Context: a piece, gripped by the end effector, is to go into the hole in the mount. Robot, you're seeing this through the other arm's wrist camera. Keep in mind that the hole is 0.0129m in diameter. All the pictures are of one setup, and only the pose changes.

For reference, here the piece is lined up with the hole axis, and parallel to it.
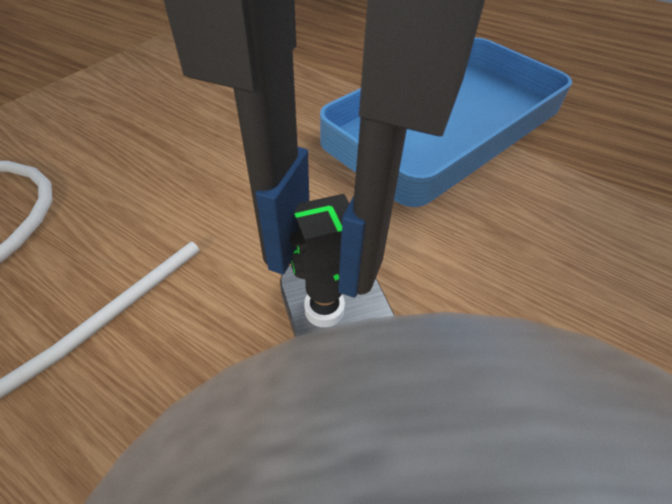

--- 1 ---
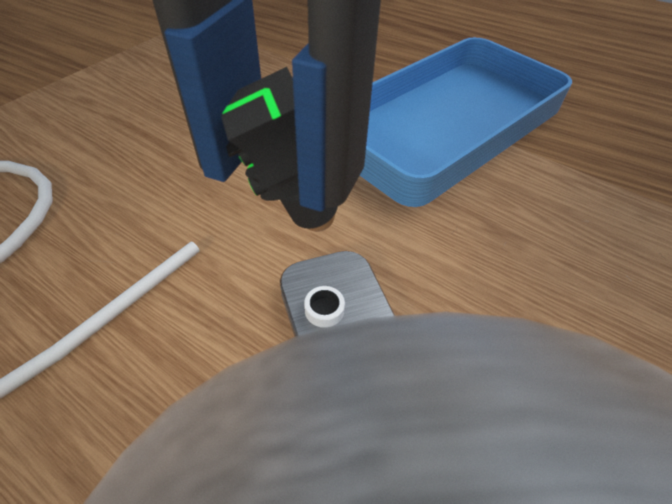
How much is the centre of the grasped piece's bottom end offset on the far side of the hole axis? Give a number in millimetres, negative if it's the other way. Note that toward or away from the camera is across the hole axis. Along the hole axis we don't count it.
-2

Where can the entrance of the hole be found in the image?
(324, 302)

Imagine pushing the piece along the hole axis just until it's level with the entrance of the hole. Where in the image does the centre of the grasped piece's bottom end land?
(320, 306)

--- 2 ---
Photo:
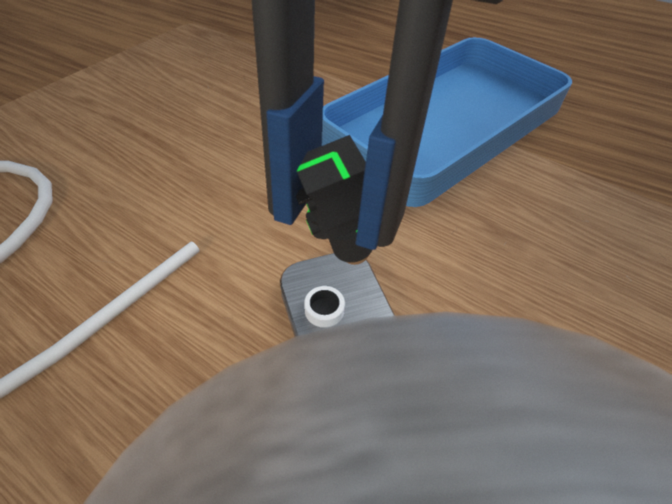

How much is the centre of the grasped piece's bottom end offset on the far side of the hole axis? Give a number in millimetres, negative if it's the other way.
4

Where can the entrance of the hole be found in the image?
(324, 302)

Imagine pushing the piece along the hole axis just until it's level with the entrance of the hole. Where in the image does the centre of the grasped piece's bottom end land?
(351, 295)

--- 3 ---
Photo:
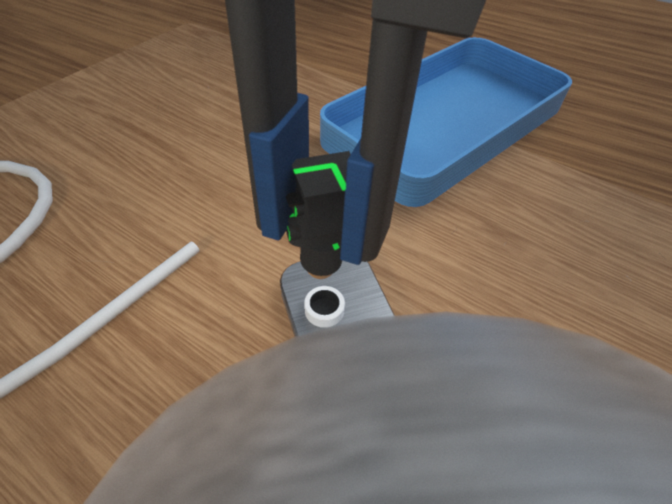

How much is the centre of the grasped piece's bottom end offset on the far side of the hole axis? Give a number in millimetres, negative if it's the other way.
0

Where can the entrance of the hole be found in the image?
(324, 302)

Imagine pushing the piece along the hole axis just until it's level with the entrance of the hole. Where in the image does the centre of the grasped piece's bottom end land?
(320, 302)

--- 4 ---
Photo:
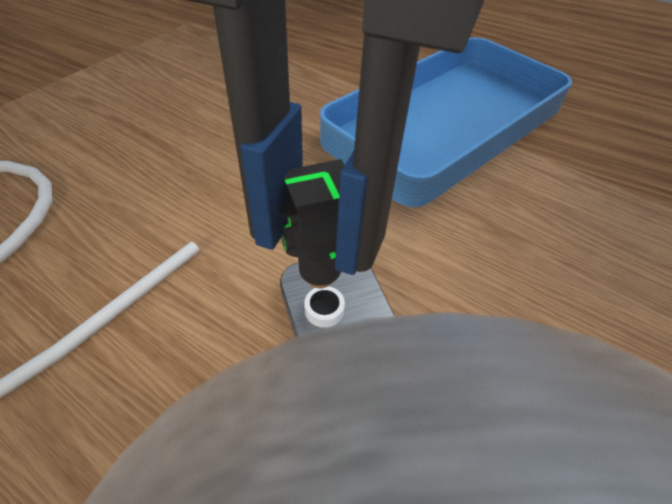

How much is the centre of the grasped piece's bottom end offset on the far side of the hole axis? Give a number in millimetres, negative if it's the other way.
-4

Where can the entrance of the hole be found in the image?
(324, 302)

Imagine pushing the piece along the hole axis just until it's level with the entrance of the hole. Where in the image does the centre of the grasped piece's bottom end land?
(320, 310)

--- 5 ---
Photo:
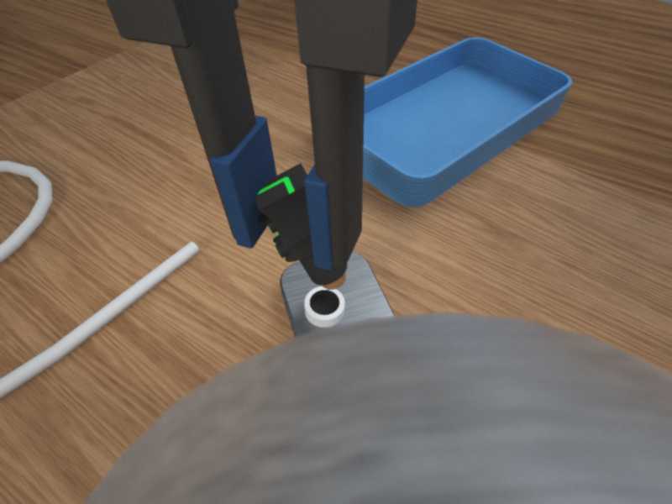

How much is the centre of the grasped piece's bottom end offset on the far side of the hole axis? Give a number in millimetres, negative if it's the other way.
1

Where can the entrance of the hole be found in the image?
(324, 302)

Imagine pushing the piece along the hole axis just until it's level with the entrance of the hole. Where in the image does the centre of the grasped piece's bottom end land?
(333, 301)

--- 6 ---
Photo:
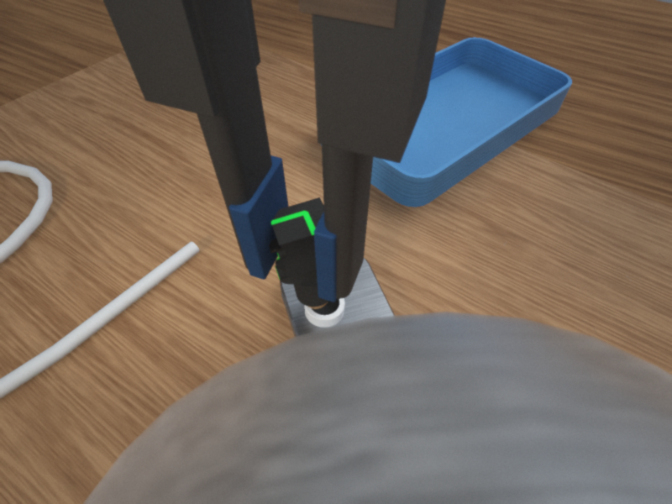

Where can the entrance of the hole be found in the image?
(324, 302)

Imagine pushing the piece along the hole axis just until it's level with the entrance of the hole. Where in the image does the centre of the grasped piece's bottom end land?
(316, 302)

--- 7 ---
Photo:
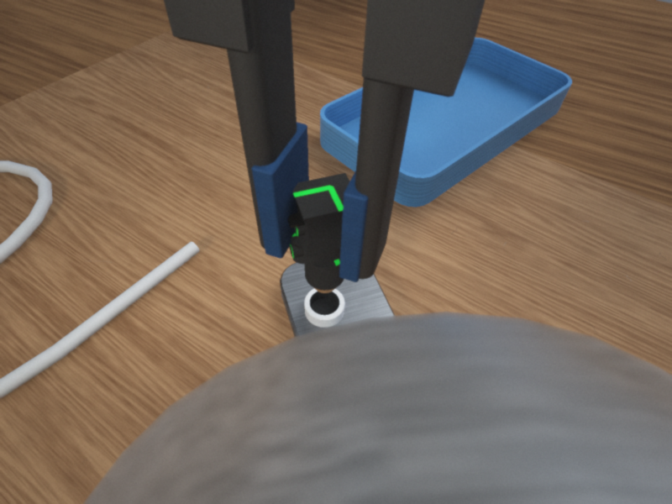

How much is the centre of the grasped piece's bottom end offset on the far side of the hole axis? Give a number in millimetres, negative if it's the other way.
0

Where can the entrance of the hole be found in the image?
(324, 302)

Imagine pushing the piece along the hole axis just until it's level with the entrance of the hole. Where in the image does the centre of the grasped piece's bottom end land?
(324, 302)
